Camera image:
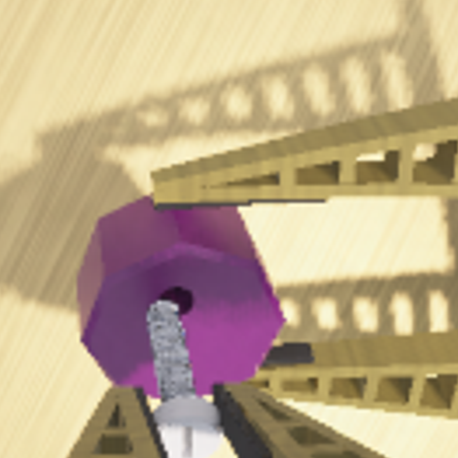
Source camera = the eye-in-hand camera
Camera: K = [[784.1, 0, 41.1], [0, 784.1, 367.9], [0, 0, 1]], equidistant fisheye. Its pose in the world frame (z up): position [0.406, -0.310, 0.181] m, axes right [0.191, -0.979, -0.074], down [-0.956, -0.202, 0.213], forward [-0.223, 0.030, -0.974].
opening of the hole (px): (176, 302)
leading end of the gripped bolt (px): (162, 312)
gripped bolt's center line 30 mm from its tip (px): (186, 438)
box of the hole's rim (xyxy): [157, 287, 194, 316]
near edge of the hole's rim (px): (173, 287)
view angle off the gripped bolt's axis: 41 degrees
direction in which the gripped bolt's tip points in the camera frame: [-0.01, -0.69, 0.72]
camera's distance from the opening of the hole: 14.1 cm
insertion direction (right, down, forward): [0.00, -0.67, 0.75]
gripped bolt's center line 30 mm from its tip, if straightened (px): (184, 433)
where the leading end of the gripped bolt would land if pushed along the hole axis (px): (162, 311)

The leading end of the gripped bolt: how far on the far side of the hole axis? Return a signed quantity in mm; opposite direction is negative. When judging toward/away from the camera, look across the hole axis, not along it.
1.5

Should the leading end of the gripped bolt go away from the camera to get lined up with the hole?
no

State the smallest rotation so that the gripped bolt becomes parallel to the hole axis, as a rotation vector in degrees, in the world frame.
[-1, 2, 0]

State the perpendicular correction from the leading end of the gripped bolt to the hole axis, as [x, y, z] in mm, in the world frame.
[2.3, -2.0, 0.9]

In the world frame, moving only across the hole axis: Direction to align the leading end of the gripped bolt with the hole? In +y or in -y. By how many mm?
-y, 2.0 mm

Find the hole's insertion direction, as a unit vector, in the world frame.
[0.47, 0.16, -0.87]

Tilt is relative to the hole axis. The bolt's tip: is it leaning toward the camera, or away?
toward
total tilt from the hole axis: 2 degrees
